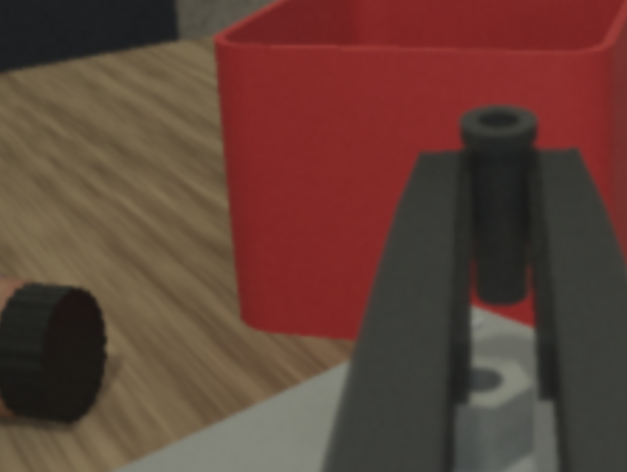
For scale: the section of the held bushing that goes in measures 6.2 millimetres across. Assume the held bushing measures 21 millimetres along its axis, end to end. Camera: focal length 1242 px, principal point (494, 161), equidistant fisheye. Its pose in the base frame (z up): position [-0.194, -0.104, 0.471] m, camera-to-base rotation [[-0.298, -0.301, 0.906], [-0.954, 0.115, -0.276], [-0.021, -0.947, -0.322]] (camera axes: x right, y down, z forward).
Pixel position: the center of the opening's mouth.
(476, 380)
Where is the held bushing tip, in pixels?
(502, 292)
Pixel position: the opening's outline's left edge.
(449, 380)
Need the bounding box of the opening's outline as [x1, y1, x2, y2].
[449, 367, 504, 393]
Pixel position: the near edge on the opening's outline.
(476, 393)
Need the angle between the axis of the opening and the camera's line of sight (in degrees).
61
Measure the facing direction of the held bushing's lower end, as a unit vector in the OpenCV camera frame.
[0.02, 0.91, 0.42]
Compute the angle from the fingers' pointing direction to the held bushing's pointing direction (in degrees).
90
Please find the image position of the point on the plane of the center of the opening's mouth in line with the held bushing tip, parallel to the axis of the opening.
(503, 386)
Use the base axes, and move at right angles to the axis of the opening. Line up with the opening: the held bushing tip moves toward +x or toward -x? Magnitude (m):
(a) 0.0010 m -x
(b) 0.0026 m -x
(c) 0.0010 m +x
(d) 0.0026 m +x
d
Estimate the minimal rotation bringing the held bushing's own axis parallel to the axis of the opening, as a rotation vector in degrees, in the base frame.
[2, 6, 0]
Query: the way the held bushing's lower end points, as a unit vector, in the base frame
[0.10, -0.03, -0.99]
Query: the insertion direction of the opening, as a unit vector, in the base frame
[0.00, 0.00, -1.00]
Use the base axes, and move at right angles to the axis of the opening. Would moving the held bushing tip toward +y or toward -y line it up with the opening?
+y
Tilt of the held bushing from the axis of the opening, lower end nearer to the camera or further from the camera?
further
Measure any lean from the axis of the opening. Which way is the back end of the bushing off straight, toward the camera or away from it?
Toward the camera, by 6°.
